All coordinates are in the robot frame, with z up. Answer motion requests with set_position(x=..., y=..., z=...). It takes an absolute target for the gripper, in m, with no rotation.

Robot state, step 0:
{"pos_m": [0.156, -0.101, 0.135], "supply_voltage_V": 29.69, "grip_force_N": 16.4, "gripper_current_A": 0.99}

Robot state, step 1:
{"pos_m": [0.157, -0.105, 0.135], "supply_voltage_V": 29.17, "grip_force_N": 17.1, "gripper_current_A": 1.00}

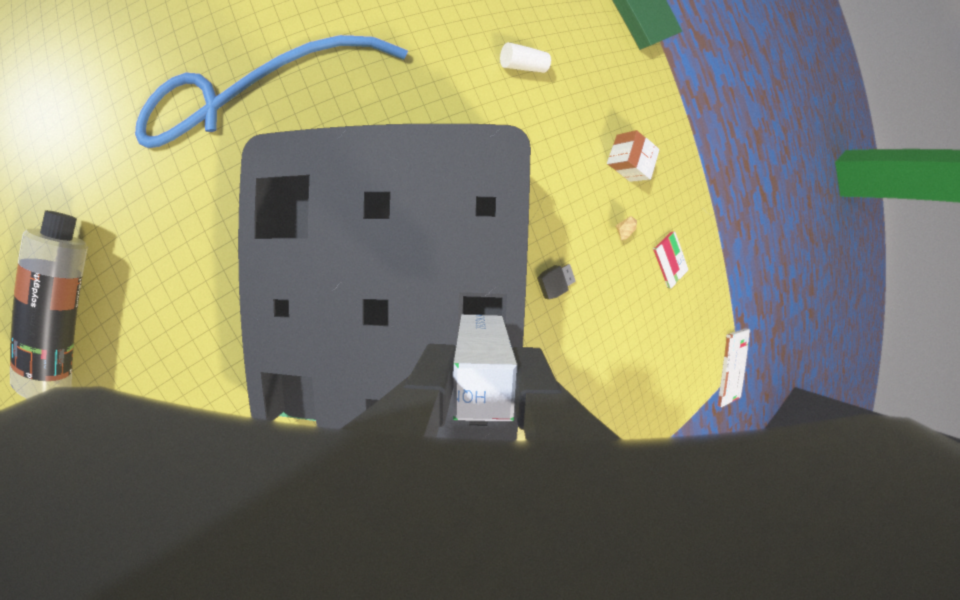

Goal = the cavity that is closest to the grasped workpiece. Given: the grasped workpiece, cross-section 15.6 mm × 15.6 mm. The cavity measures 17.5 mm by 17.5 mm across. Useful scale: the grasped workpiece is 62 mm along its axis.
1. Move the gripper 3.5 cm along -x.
set_position(x=0.122, y=-0.105, z=0.135)
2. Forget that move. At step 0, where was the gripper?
[0.156, -0.101, 0.135]
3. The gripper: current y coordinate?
-0.105
